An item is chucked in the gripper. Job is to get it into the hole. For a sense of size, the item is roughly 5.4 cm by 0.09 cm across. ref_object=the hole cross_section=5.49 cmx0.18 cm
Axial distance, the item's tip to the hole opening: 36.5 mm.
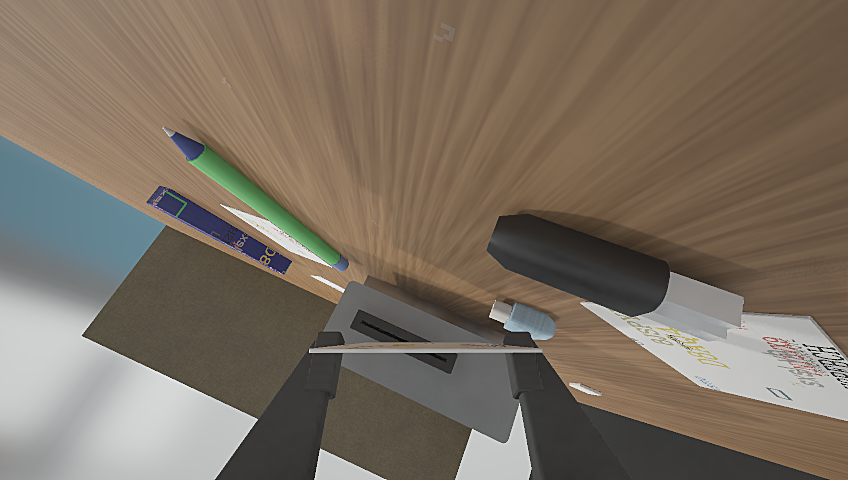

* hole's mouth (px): (403, 340)
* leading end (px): (422, 343)
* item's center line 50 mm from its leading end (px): (423, 346)
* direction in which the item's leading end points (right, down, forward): [-0.02, 0.28, 0.96]
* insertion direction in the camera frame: [-0.01, 0.34, 0.94]
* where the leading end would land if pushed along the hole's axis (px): (421, 346)
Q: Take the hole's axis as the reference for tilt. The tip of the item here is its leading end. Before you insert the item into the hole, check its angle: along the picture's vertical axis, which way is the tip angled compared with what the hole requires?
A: Up
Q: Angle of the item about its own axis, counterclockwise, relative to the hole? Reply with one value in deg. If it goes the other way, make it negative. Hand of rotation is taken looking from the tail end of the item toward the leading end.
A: 24
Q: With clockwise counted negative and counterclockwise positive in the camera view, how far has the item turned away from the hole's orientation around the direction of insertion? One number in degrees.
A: +24°
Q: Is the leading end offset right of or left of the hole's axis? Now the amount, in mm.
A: right, 10.9 mm
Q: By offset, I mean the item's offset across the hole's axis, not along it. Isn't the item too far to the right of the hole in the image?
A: Yes
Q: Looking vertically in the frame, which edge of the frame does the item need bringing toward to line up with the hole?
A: The top edge
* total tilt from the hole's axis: 4 deg
